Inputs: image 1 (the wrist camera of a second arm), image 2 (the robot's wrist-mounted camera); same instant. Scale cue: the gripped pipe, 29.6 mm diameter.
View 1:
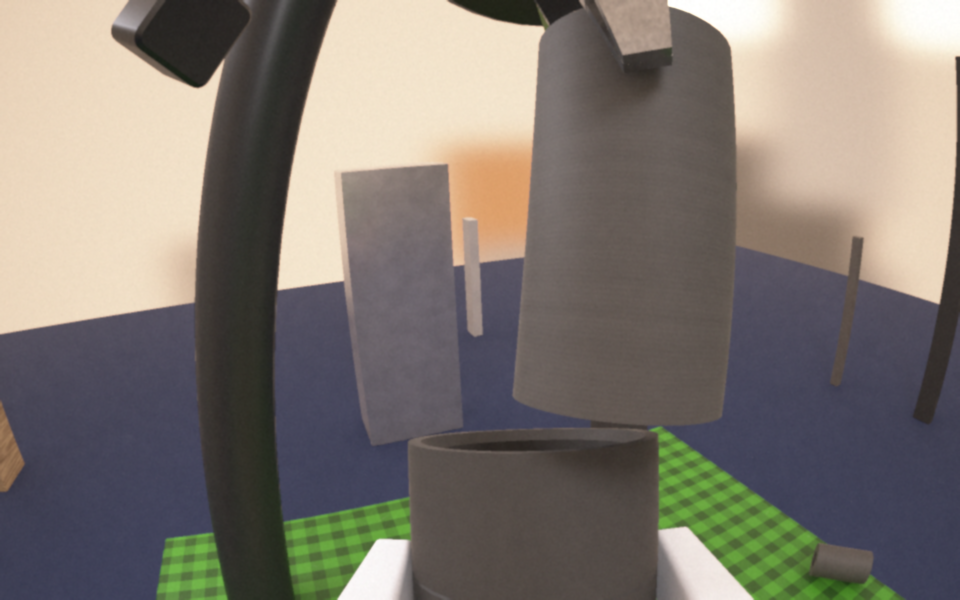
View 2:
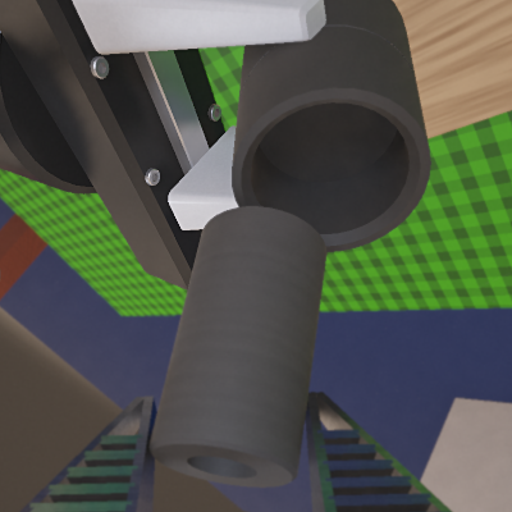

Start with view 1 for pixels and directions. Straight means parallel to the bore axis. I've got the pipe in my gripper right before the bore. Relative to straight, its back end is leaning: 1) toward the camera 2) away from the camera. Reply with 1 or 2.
1
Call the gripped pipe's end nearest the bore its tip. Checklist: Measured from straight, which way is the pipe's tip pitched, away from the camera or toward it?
The tip is pitched 7.7° away from the camera.
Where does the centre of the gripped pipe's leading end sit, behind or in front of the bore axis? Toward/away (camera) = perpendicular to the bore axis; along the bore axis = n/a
In front
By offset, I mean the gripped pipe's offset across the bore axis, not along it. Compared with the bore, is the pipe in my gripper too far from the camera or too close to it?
It's too close to the camera.
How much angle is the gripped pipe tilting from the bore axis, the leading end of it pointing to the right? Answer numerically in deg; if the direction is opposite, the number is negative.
-7.4
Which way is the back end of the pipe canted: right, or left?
It's canted right.
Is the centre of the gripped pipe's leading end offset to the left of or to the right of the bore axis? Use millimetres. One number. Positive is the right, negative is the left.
13
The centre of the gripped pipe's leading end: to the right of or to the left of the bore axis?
Right
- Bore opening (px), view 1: (533, 438)
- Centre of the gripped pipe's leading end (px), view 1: (617, 403)
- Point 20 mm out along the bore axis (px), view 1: (529, 321)
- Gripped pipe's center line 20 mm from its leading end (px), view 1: (629, 260)
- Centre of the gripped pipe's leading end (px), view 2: (263, 250)
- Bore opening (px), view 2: (328, 182)
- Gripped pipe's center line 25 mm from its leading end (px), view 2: (245, 344)
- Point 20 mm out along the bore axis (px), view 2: (331, 249)
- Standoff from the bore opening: 6 mm
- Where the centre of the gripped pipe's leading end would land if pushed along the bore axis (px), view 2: (264, 232)
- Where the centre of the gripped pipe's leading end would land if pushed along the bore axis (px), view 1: (618, 445)
